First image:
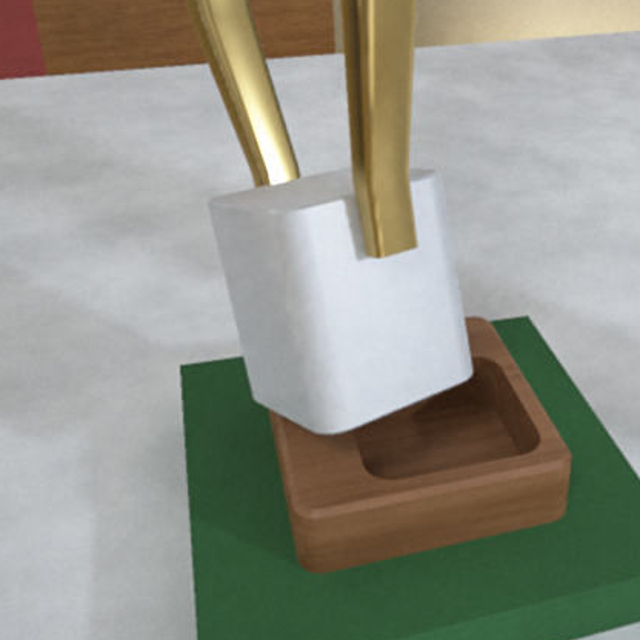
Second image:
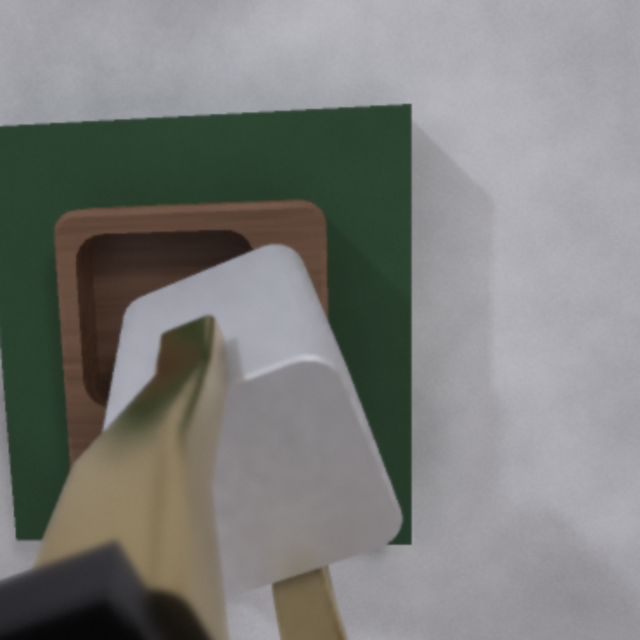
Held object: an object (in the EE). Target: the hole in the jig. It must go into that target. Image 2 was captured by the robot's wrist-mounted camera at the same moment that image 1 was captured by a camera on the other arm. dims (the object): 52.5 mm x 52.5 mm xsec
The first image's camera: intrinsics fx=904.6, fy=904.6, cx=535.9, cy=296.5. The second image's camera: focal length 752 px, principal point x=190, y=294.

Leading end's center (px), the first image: x=363, y=386
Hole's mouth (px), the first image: x=437, y=412
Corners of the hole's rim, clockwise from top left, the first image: x=335, y=377, x=492, y=353, x=549, y=449, x=369, y=485
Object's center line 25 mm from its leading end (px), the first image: x=347, y=307
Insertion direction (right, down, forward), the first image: [-0.06, 0.87, 0.50]
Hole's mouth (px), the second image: x=166, y=321
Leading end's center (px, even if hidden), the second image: x=237, y=349
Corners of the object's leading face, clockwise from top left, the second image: x=117, y=308, x=289, y=237, x=352, y=388, x=192, y=447
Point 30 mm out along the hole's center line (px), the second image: x=150, y=342
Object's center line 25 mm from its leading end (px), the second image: x=243, y=396
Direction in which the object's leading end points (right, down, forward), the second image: [0.00, -0.41, 0.91]
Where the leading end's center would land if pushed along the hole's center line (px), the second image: x=239, y=342
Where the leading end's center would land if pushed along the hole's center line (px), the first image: x=364, y=410

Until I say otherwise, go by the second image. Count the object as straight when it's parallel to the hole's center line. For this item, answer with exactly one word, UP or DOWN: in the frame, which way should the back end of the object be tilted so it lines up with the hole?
UP

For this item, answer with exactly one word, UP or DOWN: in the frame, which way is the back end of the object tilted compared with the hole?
DOWN

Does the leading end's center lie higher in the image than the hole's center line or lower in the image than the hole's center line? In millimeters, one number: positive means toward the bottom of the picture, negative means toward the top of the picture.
5.9

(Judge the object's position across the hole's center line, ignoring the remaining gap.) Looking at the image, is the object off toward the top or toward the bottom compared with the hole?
It's off toward the bottom of the image.

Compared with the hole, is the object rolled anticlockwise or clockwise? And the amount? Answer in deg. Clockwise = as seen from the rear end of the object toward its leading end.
21° anticlockwise

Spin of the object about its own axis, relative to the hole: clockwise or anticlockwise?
Anticlockwise

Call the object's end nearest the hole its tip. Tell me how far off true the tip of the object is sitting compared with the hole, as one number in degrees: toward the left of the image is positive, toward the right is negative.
6°

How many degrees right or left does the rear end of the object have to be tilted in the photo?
6° left.

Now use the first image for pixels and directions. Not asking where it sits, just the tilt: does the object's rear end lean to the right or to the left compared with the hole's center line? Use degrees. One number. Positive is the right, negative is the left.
-9

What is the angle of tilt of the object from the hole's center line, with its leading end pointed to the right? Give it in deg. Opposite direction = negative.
9
